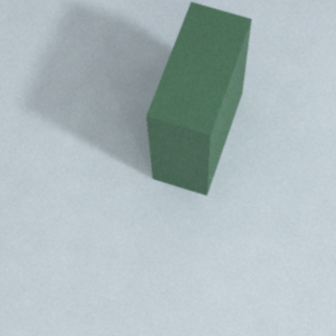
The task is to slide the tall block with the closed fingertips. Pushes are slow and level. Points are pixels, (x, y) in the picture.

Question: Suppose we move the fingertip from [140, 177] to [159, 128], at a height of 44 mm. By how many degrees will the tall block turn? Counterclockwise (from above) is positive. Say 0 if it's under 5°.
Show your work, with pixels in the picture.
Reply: In the picture, it goes mostly up.
The center of mass is at [199, 103]. Projected to the push's height, it's at [199, 93].
The push's line passes left of the center of mass.
Pushing up, left of the center of mass, turns it clockwise.
Answer: -12
